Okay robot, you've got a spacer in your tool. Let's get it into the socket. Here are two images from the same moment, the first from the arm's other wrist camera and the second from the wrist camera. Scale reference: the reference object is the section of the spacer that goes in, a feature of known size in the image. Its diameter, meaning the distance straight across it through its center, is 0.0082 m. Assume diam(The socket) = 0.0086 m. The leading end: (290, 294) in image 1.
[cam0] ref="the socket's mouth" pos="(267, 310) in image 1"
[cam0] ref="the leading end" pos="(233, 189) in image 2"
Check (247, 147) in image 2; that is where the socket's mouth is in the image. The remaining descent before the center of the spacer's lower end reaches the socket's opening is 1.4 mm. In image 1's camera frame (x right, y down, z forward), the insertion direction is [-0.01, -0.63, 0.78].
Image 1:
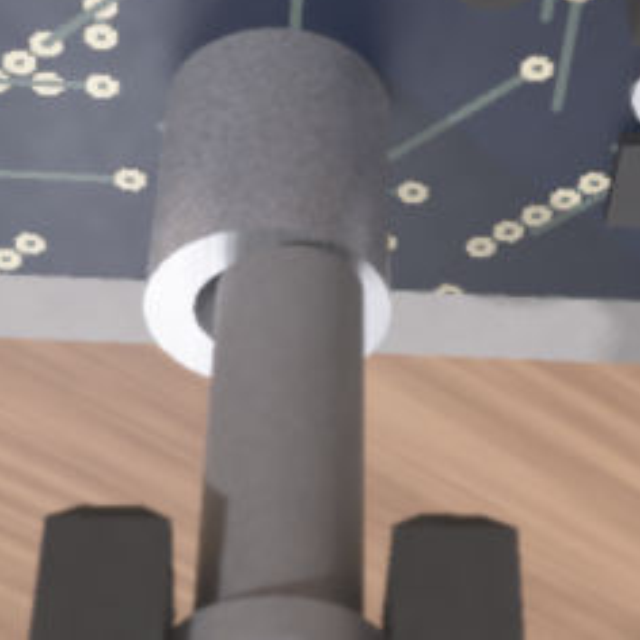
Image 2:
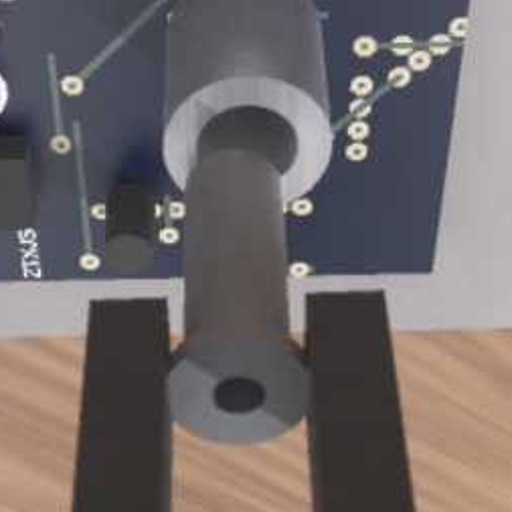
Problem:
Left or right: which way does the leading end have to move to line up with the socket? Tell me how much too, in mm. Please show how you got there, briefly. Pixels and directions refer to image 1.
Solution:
Leading end at (290, 294), socket at (267, 310)
Gap along the axis ≈ 1.4 mm
Pushed straight in, it lands at (291, 275)
Its miss has a component of 22.1 px right
Scale that way ≈ 17.69 px/mm
Offset = 22.1 / 17.69 = 1.2 mm
Answer: left, 1.2 mm

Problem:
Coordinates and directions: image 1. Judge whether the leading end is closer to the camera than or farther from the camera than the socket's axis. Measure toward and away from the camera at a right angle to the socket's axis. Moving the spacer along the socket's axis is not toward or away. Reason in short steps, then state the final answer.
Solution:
Image 1: leading end at (290, 294), socket at (267, 310)
Image 2: leading end at (233, 189), socket at (247, 147)
Let g be the gap along the axis, d the offset away from image 1's camera, and s the offset to the right in image 1
s ≈ 1.2 mm
In image 1 it looks -0.9 mm out along the axis: 0.77 g + 0.63 d = -0.9
In image 2 it looks 3.4 mm out along the axis: 0.61 g - 0.8 d - 0.02 s = 3.4
Solving: g = 1.4 mm, d = -3.2 mm
Answer: closer
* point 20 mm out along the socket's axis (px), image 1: (252, 631)
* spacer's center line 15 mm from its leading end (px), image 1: (282, 530)
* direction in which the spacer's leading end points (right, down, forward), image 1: [-0.01, -0.63, 0.78]
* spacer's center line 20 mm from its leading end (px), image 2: (237, 357)
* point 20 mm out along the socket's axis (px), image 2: (253, 313)
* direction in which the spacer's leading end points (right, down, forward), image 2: [0.03, -0.75, 0.66]
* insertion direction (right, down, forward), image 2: [0.03, -0.75, 0.66]
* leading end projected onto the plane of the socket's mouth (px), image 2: (232, 178)
